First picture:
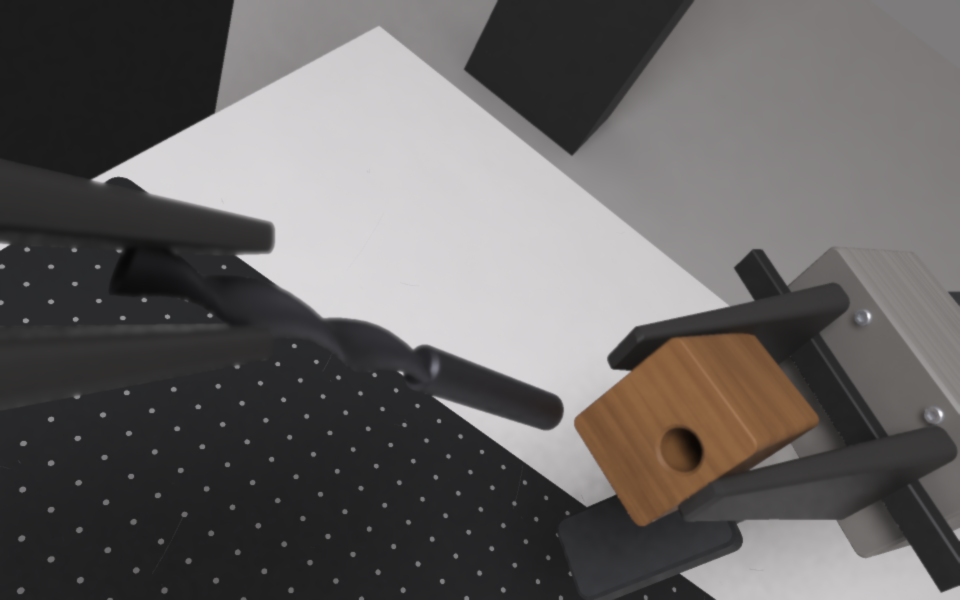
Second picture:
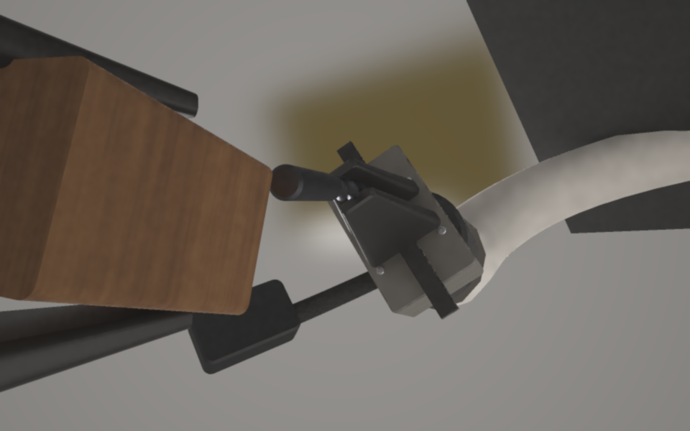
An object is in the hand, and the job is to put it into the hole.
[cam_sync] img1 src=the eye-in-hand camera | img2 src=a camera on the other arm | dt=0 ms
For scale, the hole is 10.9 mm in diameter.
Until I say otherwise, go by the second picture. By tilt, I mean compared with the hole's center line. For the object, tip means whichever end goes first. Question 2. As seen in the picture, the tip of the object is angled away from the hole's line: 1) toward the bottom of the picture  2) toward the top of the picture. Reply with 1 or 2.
1

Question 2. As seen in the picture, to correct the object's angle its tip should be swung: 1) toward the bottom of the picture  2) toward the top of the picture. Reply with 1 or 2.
2

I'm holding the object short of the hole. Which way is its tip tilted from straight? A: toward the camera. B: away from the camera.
A

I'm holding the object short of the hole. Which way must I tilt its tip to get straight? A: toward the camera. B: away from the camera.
B

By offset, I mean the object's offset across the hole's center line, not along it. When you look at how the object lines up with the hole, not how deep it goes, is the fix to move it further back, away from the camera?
Yes

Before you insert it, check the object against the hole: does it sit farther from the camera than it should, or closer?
Closer
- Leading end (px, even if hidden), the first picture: (549,412)
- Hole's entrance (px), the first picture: (679,450)
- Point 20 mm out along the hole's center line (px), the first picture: (640,463)
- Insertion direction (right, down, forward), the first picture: [0.65, 0.01, 0.76]
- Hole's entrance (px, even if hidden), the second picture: (173,257)
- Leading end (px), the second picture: (284,182)
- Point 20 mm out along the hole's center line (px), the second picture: (223,267)
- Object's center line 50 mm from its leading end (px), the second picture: (329,187)
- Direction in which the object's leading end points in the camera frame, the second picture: [-0.21, 0.03, -0.98]
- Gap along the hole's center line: 17.0 mm
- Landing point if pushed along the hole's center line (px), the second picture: (248,162)
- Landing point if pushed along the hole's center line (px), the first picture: (585,405)

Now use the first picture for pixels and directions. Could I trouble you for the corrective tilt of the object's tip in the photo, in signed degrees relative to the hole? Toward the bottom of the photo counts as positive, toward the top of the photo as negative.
-16°
